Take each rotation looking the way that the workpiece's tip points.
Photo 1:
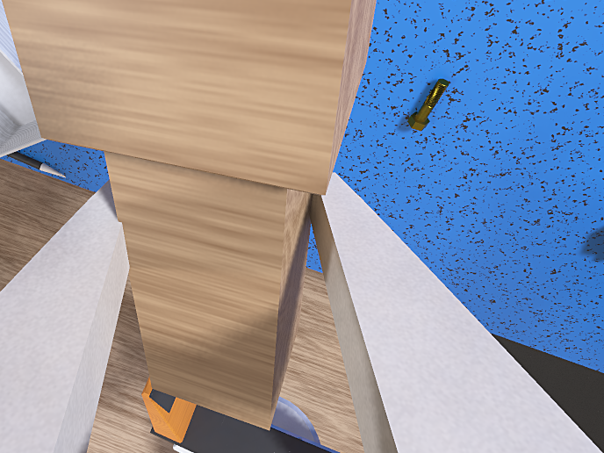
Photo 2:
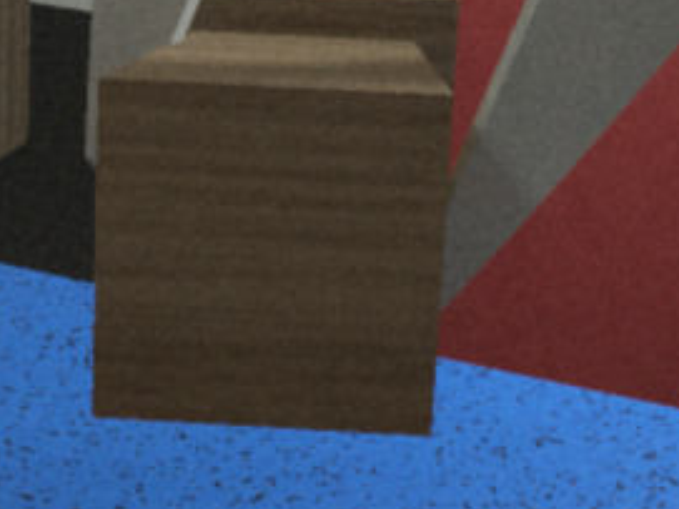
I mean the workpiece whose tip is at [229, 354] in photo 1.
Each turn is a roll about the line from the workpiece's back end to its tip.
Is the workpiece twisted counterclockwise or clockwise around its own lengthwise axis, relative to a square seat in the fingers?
clockwise
